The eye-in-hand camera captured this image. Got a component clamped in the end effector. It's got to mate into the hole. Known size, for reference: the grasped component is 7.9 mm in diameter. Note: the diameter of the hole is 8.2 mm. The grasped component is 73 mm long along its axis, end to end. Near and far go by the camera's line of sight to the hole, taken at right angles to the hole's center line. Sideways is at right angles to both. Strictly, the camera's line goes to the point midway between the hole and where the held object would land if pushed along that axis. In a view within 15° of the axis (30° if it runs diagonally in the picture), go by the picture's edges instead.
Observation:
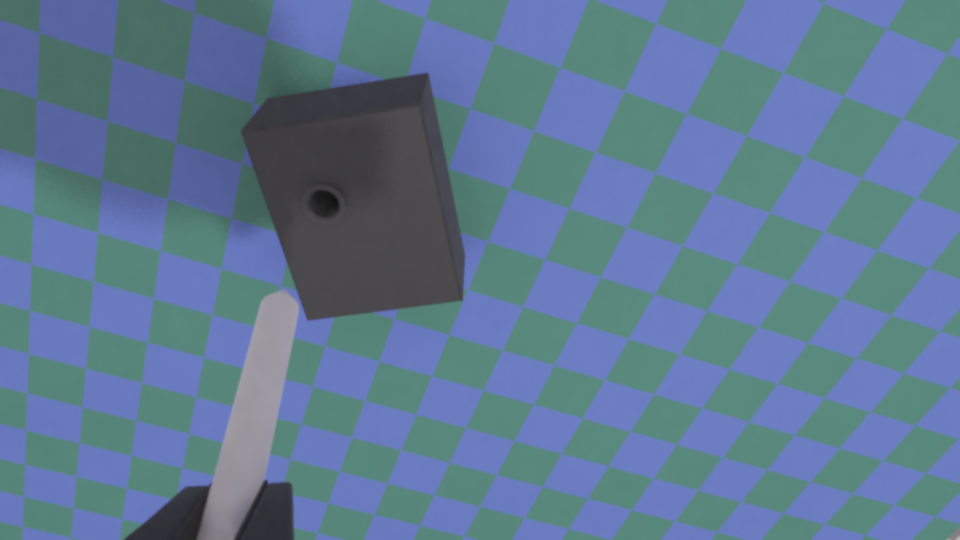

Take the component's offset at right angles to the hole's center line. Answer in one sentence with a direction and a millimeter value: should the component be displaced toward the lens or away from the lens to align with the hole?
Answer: It should be displaced 0.6 mm away from the lens.

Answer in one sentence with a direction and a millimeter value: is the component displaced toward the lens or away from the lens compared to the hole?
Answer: It is displaced 0.6 mm toward the lens.

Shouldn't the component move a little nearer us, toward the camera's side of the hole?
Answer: No

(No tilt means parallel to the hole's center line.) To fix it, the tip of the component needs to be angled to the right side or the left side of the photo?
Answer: It needs to be angled to the right side.

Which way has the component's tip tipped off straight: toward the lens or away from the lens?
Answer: Toward the lens, by 4°.
